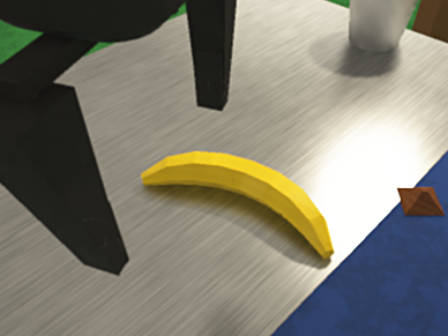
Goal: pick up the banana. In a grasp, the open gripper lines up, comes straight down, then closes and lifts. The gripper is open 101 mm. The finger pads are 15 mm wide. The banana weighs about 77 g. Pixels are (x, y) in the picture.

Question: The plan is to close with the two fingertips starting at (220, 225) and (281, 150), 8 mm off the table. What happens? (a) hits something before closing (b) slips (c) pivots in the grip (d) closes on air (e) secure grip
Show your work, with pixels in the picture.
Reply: Way in: clear.
The fingers overlap it by 18 mm from their tips.
Width at the pads: 30 mm
Once gripped, the pads press on it head-on.
Weight: about 77 g
Center of mass: (243, 185), 9 mm horizontally from the middle of where it's gripped
The pads can hold that.
Answer: e
